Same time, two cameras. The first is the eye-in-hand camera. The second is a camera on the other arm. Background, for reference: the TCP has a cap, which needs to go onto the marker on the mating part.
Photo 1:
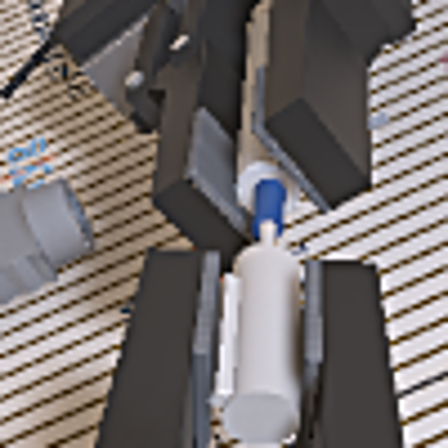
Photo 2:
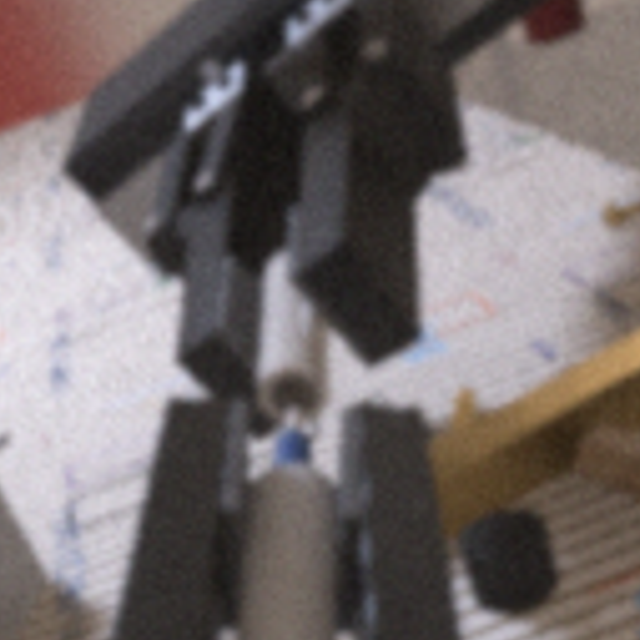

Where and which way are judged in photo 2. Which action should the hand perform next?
It's lined up and straight, so slide it straight on.
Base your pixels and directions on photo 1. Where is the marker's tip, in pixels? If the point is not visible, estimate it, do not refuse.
[266, 254]
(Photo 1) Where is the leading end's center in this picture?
[266, 269]
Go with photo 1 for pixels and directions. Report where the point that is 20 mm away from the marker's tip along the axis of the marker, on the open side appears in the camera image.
[263, 324]
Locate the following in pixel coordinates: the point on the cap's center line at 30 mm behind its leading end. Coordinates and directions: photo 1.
[262, 383]
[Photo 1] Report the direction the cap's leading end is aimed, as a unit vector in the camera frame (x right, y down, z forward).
[-0.01, -0.70, 0.71]
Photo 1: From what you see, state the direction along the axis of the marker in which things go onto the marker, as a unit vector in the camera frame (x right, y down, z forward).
[-0.01, -0.70, 0.71]
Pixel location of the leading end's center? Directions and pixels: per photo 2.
[294, 396]
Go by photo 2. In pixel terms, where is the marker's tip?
[294, 412]
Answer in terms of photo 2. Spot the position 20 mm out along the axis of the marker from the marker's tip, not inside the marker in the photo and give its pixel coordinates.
[296, 344]
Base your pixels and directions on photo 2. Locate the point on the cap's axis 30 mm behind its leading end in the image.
[296, 301]
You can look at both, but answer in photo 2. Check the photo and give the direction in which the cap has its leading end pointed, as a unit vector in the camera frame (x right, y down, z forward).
[0.01, 0.70, -0.71]
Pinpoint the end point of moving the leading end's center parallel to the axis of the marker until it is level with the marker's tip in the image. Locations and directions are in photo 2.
[293, 412]
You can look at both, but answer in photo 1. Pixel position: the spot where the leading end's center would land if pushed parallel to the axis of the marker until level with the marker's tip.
[267, 254]
